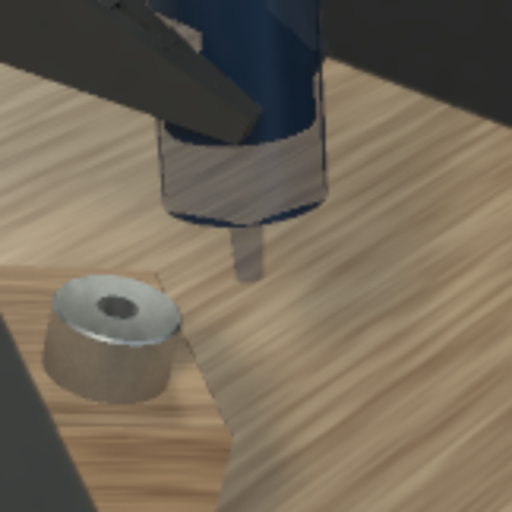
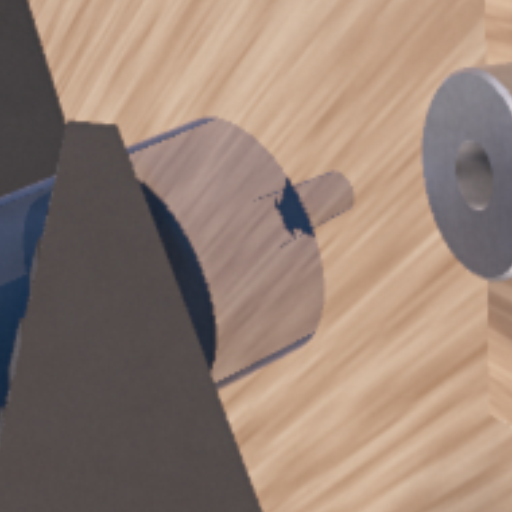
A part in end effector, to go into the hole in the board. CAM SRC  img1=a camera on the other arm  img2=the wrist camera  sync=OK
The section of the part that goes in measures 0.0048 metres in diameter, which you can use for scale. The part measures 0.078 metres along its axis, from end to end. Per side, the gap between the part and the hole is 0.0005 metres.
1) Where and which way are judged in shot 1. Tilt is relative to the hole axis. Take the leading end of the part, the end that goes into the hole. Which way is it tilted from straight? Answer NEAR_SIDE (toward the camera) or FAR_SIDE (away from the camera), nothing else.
NEAR_SIDE
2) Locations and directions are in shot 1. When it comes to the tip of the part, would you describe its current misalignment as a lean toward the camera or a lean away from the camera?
Toward
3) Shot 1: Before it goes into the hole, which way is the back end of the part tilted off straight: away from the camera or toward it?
The back end is tilted 5° away from the camera.
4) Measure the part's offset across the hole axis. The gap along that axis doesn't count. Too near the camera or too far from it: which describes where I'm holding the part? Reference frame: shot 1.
Too far from it.
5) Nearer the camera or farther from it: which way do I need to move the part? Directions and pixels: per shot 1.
Nearer the camera.
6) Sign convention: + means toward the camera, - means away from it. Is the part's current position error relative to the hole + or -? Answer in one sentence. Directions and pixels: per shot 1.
The error is -.
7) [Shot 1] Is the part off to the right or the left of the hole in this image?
The right
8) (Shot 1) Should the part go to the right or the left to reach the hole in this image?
The left
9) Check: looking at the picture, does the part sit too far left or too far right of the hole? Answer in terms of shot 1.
Too far right
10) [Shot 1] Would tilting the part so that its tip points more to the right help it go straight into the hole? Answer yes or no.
no
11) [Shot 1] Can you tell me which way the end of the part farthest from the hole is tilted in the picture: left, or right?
Left
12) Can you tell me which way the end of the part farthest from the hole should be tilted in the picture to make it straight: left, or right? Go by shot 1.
Right
